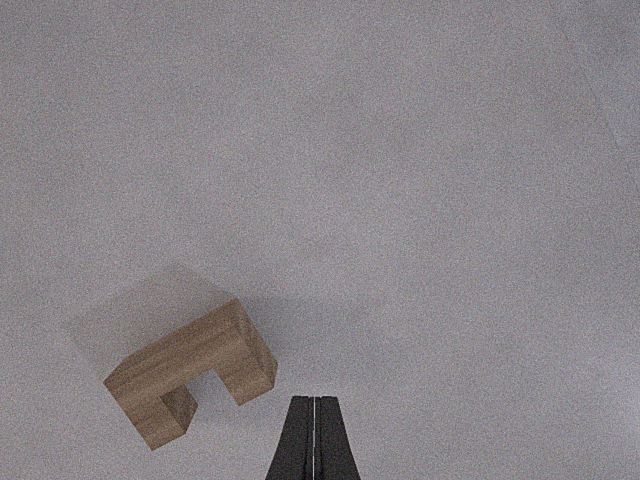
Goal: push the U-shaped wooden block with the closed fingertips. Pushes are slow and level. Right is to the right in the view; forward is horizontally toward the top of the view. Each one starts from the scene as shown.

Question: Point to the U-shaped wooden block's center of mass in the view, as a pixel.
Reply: (192, 367)

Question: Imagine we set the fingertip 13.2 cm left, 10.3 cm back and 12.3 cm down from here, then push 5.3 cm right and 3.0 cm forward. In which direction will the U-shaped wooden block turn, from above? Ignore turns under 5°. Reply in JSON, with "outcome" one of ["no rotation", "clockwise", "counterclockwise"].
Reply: {"outcome": "counterclockwise"}

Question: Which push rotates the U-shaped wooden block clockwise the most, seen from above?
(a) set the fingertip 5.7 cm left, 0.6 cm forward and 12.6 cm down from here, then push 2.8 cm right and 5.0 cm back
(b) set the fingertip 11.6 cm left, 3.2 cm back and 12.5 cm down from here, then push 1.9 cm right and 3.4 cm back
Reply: (a)

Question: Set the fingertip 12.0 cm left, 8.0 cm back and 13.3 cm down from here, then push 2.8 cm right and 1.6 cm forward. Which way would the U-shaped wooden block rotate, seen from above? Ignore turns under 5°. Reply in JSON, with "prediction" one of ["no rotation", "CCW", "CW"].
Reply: {"prediction": "no rotation"}

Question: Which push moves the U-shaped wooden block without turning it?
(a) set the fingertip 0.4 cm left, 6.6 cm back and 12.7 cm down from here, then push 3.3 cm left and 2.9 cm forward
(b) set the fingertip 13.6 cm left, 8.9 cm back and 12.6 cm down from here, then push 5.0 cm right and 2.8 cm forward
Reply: (b)

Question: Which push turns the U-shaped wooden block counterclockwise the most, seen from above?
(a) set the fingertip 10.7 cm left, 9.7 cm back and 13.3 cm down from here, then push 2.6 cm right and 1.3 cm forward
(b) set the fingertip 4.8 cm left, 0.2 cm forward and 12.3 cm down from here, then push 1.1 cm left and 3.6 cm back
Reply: (a)

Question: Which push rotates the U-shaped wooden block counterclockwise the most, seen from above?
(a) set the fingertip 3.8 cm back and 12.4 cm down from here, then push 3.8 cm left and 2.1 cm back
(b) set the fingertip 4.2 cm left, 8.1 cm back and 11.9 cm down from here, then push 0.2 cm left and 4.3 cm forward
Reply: (b)
